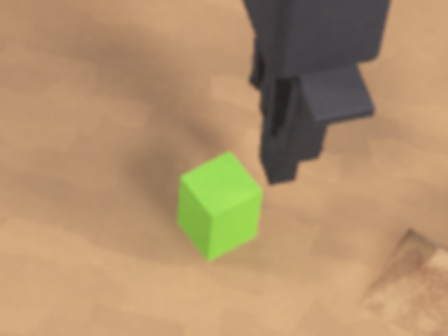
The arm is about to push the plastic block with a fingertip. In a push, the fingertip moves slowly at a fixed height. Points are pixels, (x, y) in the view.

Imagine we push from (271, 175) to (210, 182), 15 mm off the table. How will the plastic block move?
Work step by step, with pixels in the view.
In the view, it goes mostly left.
The center of mass is at (218, 207).
The push's line passes above the center of mass.
Pushing left, above the center of mass, turns it counterclockwise.
Answer: It slides, and turns counterclockwise by about 30° (seen from above).
